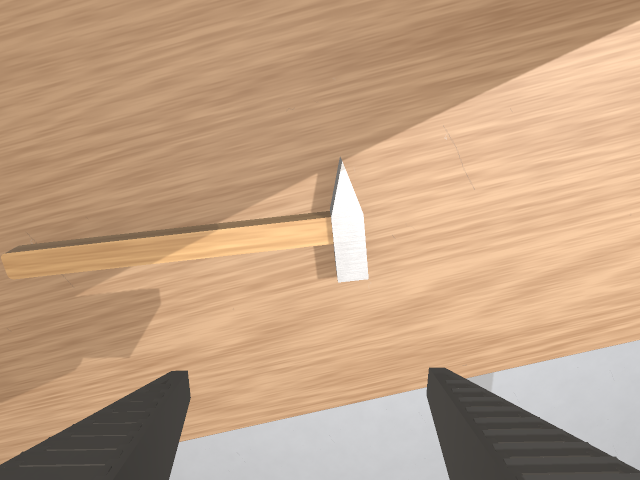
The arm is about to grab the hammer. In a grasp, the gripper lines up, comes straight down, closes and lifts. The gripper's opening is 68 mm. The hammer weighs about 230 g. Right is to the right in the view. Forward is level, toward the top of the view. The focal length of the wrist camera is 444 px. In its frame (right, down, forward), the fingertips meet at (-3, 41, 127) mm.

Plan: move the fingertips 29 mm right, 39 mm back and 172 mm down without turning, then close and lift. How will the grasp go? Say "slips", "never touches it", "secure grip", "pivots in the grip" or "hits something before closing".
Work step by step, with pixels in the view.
Open fingertips: (302, 271) and (401, 270)
Their height above the table: 6 mm
Way in: clear.
The fingers overlap it by 14 mm from their tips.
Width at the pads: 20 mm
Once gripped, the pads press on it head-on.
Weight: about 230 g
Center of mass: (320, 232), 35 mm horizontally from the middle of where it's gripped
The pads can hold that.
Answer: secure grip
